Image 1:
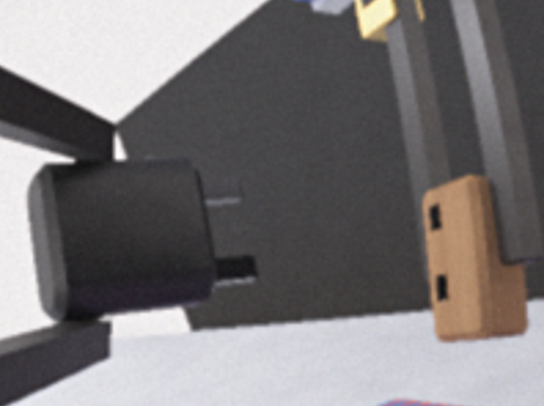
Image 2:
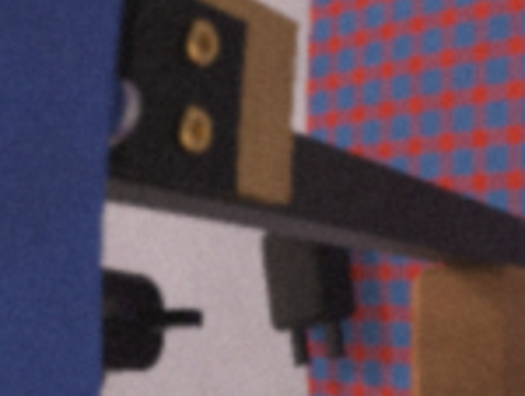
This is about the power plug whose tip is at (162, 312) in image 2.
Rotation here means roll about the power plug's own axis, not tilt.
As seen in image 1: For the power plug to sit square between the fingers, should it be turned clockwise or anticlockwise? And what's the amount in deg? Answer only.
Clockwise, 15 degrees
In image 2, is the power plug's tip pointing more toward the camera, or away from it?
Toward
